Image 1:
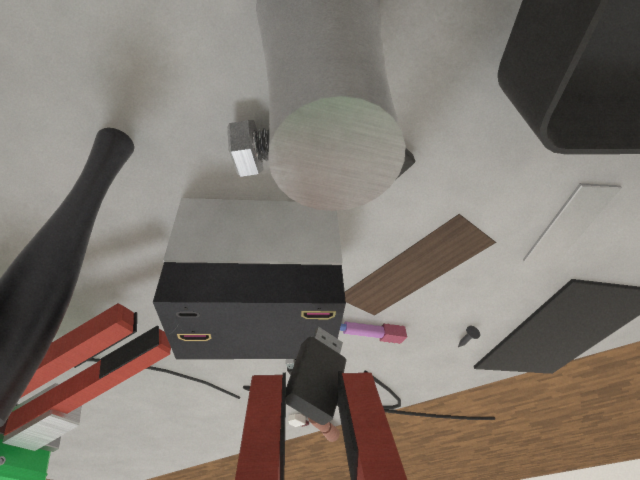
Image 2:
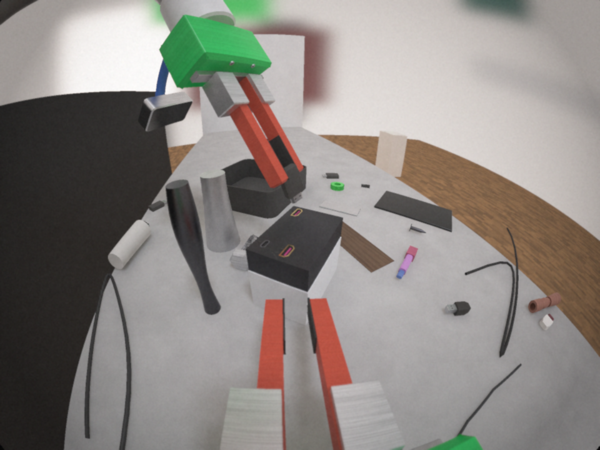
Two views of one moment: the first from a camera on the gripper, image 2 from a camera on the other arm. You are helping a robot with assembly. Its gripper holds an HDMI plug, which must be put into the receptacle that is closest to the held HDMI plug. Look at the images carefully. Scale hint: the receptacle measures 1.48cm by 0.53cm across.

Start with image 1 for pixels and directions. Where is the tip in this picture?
(328, 336)
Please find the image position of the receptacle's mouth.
(318, 315)
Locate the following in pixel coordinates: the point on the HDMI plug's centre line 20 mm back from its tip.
(318, 371)
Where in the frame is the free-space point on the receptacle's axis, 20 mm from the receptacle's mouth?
(320, 352)
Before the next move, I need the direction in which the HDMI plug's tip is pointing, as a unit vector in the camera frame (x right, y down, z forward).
[0.23, -0.55, 0.80]
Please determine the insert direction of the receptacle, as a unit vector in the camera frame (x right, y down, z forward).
[-0.05, -0.73, 0.68]
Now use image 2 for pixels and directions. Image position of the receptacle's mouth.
(297, 212)
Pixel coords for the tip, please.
(297, 199)
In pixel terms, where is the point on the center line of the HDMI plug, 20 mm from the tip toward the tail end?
(292, 184)
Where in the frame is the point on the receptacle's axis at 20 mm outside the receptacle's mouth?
(297, 195)
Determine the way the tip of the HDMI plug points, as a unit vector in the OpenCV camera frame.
[0.28, 0.72, 0.64]
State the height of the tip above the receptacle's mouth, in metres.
0.0126
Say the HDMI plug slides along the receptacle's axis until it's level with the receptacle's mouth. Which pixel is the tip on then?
(297, 210)
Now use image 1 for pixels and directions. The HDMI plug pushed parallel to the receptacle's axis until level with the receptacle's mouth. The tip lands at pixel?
(326, 313)
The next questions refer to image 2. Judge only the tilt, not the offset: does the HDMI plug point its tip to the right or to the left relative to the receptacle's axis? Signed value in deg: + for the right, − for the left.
17
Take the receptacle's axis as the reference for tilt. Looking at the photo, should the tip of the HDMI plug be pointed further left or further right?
It should be pointed further left.
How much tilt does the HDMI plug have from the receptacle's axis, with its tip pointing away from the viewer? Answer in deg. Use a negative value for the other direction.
11
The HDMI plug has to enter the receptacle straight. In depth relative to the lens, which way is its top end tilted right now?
Toward the lens
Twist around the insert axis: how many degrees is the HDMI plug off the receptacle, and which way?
27°, clockwise
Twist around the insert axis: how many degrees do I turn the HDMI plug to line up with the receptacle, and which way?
27°, counterclockwise
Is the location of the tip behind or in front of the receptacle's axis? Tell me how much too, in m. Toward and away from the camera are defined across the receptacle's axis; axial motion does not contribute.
0.0044 m behind
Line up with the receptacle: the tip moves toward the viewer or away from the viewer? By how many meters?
0.0044 m toward
